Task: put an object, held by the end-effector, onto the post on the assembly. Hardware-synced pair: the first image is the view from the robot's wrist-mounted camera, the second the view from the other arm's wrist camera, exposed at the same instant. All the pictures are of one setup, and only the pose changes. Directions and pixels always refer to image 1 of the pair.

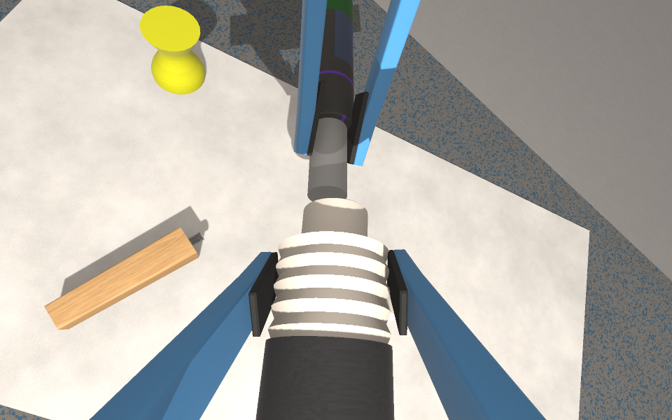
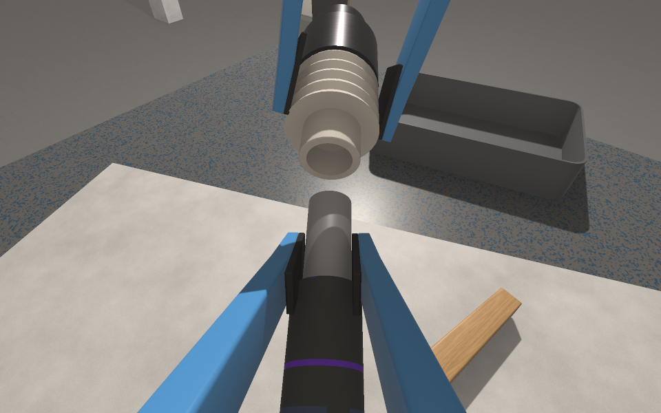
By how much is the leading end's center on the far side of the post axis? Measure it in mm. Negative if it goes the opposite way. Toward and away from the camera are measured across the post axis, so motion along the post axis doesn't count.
-10.2
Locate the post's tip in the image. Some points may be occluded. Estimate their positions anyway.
(327,195)
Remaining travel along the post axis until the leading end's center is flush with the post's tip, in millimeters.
12.9 mm

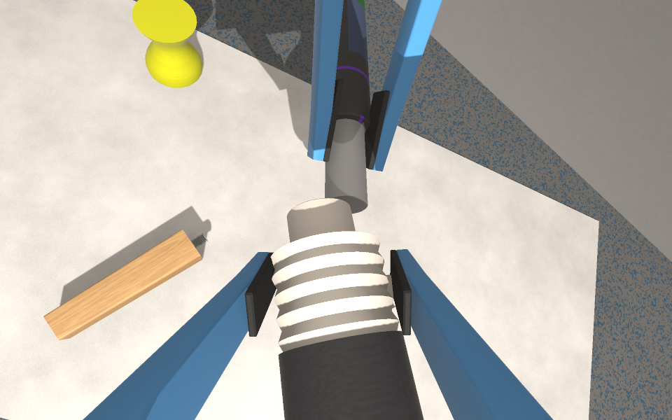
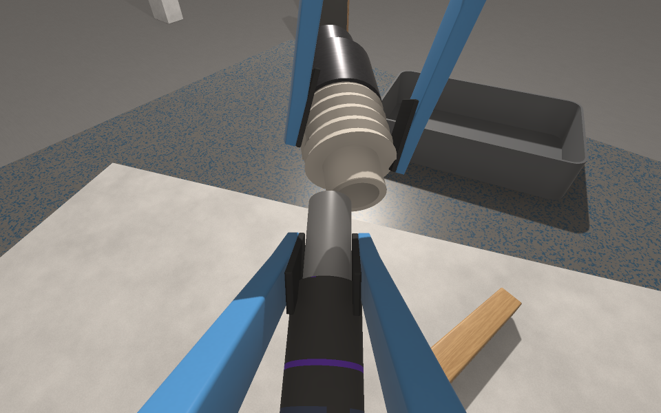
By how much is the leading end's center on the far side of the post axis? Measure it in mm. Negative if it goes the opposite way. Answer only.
-2.4
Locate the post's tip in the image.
(346,205)
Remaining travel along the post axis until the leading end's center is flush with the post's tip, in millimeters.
4.3 mm

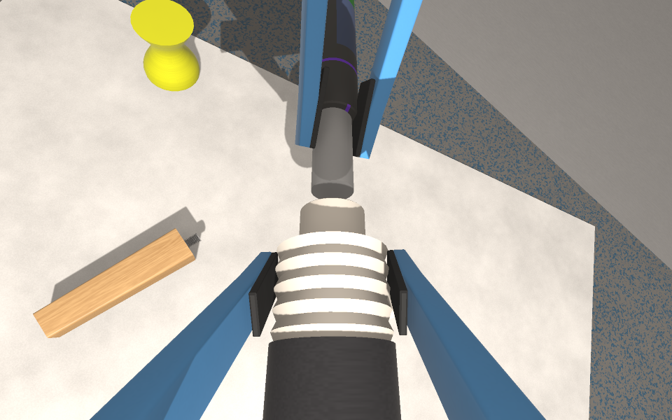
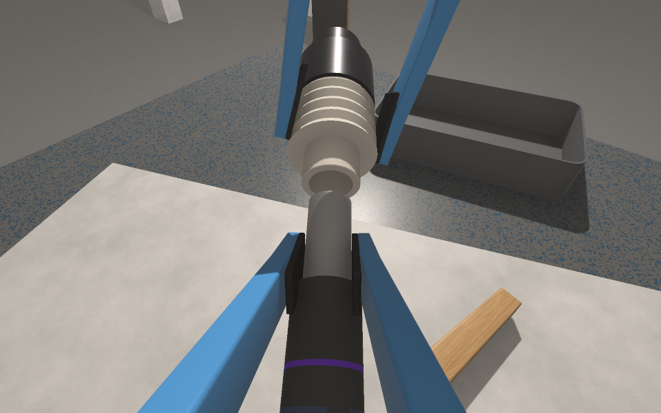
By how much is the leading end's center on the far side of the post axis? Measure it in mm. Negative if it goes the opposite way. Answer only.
0.0
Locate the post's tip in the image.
(332,191)
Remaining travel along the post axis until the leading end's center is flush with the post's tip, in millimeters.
9.3 mm

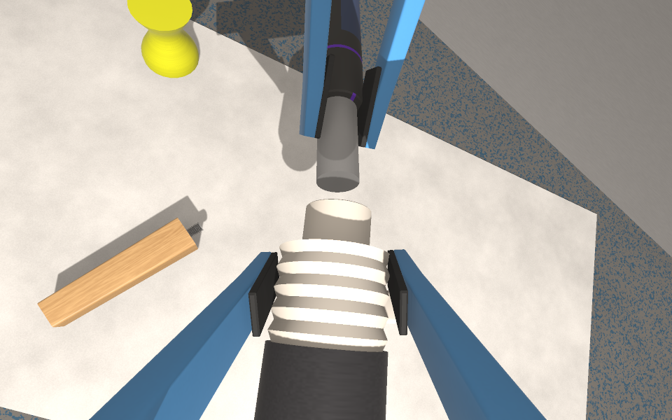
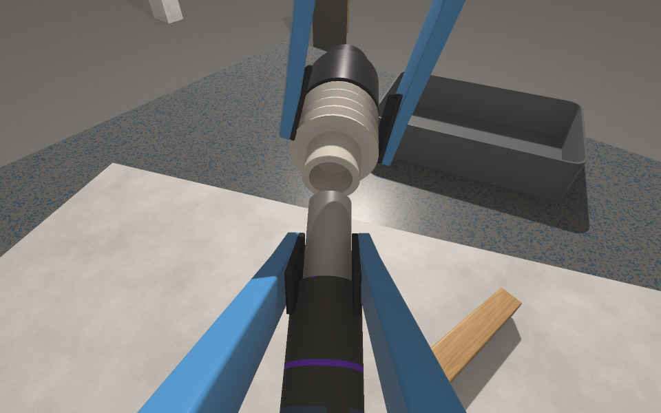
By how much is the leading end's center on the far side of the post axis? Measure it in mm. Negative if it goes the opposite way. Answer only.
-0.3
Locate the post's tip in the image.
(337,182)
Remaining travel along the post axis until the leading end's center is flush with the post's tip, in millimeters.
12.0 mm
